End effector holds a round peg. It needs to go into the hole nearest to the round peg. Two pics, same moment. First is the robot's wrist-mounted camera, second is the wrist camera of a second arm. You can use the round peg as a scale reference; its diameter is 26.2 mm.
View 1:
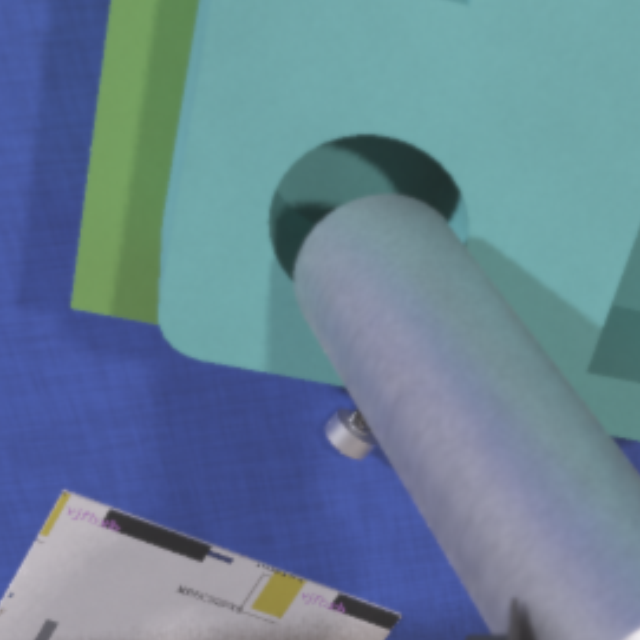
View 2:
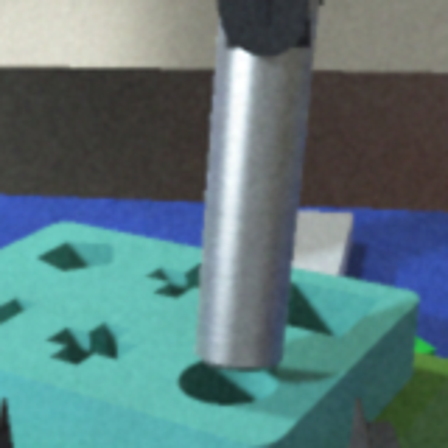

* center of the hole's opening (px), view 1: x=370, y=228
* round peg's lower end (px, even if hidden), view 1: x=374, y=267
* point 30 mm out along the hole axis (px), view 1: x=386, y=326
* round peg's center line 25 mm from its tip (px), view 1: x=431, y=352
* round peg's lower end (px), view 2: x=238, y=362
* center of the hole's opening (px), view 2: x=228, y=379
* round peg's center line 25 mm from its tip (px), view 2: x=245, y=278
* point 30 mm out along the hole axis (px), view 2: x=226, y=287
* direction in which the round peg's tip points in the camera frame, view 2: [-0.08, 0.95, 0.30]
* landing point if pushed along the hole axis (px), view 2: x=238, y=381
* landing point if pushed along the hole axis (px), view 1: x=370, y=247

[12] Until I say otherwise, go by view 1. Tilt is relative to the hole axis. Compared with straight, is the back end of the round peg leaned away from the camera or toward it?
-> Away from the camera

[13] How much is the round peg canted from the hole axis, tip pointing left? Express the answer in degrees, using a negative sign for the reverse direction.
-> 14.1

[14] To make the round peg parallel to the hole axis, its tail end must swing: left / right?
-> left

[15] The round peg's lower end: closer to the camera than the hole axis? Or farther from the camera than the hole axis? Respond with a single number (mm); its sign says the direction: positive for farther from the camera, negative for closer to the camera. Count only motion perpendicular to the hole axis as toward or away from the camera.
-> 3.2

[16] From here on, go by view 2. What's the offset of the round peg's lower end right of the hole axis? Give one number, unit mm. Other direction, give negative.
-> 3.1

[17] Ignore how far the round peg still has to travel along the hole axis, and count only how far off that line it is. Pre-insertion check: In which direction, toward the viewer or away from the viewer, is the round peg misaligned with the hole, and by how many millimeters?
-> Toward the viewer, 0.9 mm

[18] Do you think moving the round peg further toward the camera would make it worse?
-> Yes

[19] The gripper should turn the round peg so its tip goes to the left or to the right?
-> So the tip goes to the right.
